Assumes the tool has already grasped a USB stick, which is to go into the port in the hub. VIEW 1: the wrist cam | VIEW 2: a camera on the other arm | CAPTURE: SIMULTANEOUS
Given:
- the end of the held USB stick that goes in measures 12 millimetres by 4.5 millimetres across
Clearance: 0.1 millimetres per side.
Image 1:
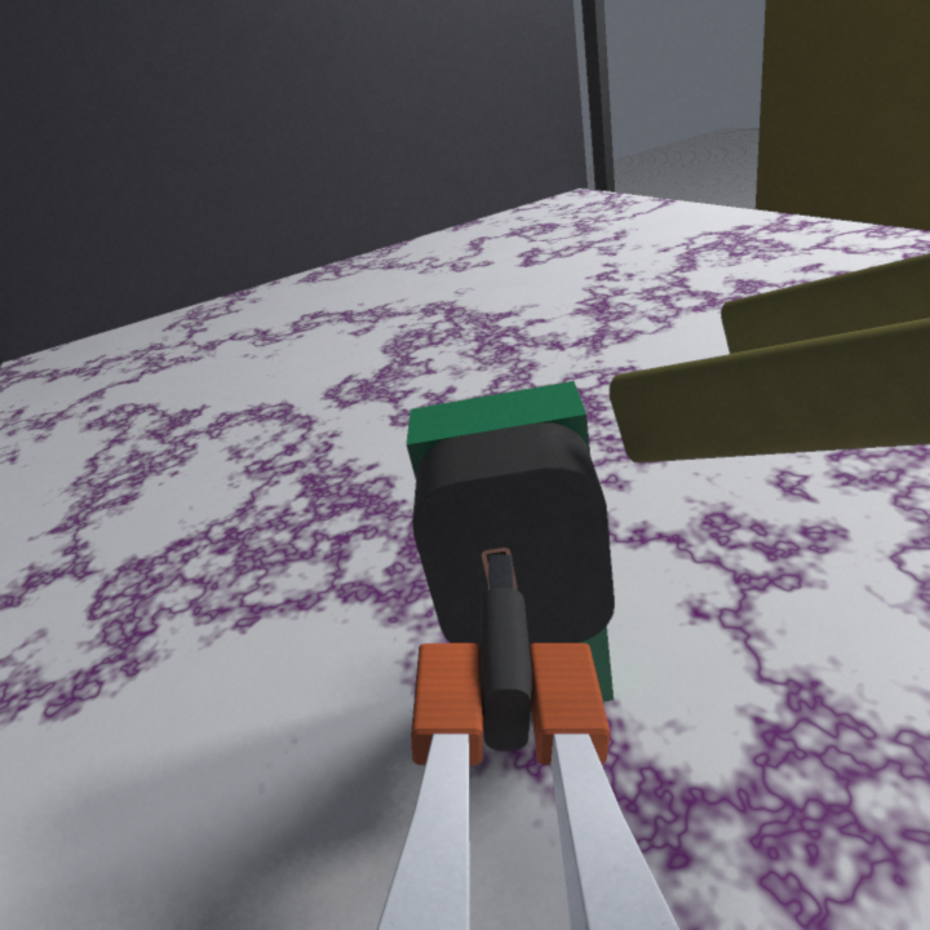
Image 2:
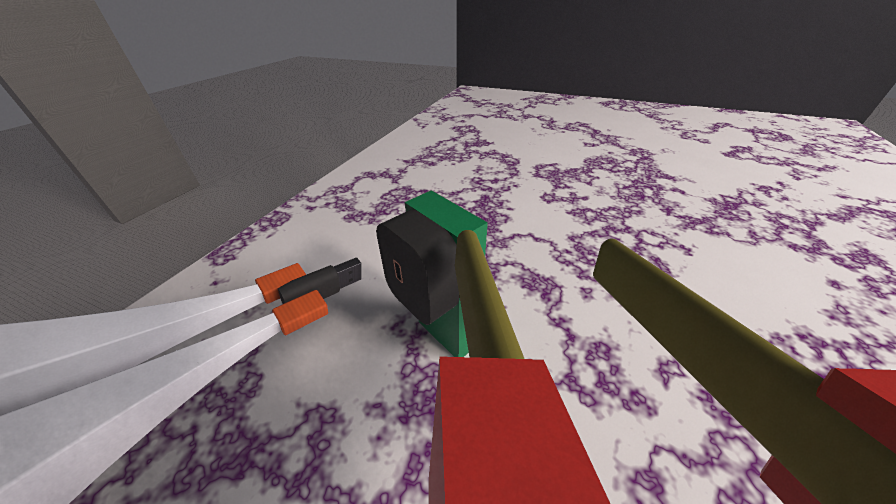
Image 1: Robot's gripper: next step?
Tilt the USB stick's rear end 6 degrees away from the camera, pivoting on its tip. Turn it 10 degrees counterclockwise, as seen from its rear end. Move the USB stick 16.6 mm away from the camera. Then push it straight in.
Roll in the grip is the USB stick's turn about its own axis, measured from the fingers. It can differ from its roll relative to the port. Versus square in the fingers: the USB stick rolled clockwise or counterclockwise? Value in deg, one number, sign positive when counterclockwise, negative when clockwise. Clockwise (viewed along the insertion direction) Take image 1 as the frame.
0
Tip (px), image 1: (499, 579)
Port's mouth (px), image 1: (499, 571)
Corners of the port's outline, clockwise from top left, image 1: (485, 553), (505, 550), (513, 589), (494, 591)
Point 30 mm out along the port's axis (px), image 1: (509, 671)
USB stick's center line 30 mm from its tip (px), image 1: (505, 694)
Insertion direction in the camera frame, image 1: [-0.02, -0.53, 0.85]
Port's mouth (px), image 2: (398, 271)
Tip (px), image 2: (359, 268)
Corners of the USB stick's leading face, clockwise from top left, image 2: (356, 256), (361, 262), (361, 279), (357, 273)
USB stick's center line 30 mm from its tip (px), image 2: (295, 295)
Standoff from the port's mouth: 20.9 mm
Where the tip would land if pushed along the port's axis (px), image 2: (395, 249)
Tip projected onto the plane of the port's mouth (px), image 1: (493, 516)
